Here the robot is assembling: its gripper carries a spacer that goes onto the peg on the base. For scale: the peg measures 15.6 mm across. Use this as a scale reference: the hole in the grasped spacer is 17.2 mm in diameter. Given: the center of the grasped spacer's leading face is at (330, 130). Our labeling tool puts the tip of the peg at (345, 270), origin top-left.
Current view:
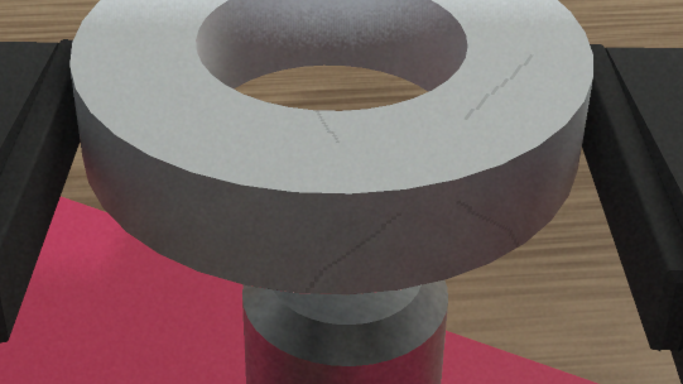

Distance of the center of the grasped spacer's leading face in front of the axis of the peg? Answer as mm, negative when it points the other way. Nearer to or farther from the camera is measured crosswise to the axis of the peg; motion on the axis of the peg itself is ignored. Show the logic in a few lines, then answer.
Bottom at (330, 130), peg at (345, 270)
Gap along the axis ≈ 13.5 mm
Pushed straight on, it lands at (329, 283)
Its miss has a component of 14.0 px toward the viewer
Scale that way ≈ 8.99 px/mm
Offset = 14.0 / 8.99 = 1.6 mm
=> 1.6
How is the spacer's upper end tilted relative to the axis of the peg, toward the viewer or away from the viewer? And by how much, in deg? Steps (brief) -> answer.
If it were straight, the spacer would be seen about 57° from end-on
It's seen about 56° from end-on
Its upper end leans 57 - 56 = 1° toward the viewer, so its bottom points away from the viewer
=> 1° toward
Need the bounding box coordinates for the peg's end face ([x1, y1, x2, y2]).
[268, 222, 422, 324]
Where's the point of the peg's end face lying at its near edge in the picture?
(345, 324)
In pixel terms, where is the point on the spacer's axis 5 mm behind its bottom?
(331, 66)
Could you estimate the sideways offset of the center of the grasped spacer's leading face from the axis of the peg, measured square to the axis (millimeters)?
2.0
